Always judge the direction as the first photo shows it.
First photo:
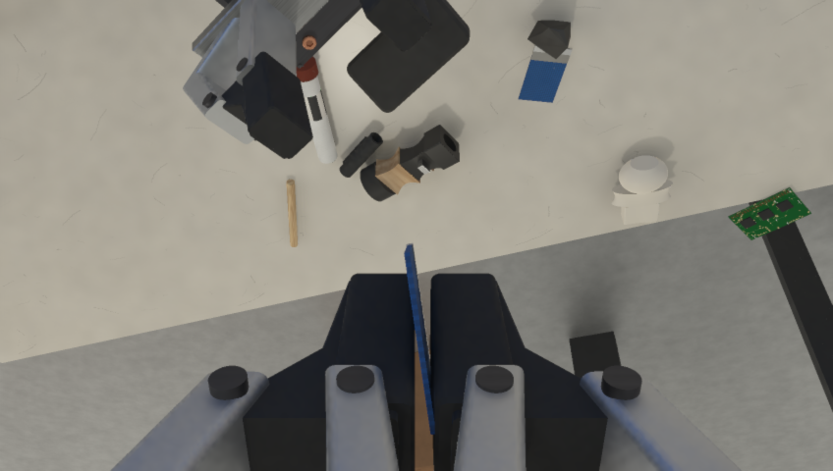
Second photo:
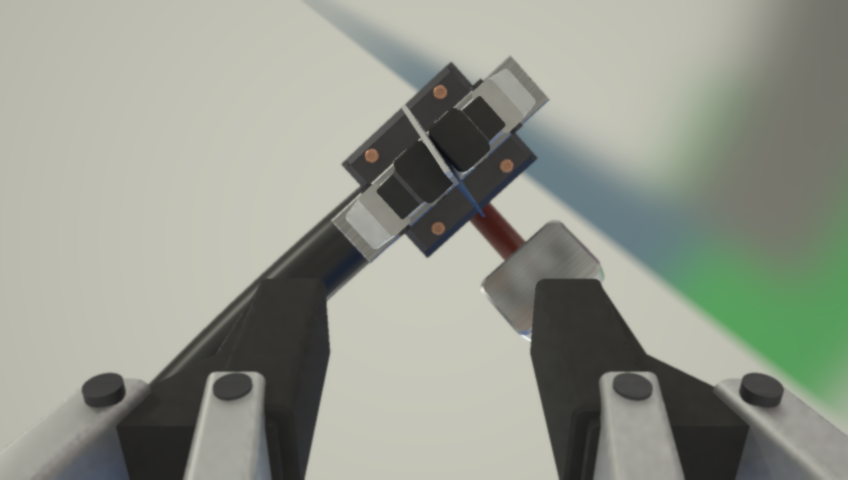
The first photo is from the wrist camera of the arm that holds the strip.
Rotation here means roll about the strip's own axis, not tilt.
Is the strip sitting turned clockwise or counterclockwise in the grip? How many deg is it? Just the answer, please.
Counterclockwise, 8°
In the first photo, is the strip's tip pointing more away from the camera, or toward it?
Away
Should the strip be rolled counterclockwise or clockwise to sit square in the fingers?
Clockwise
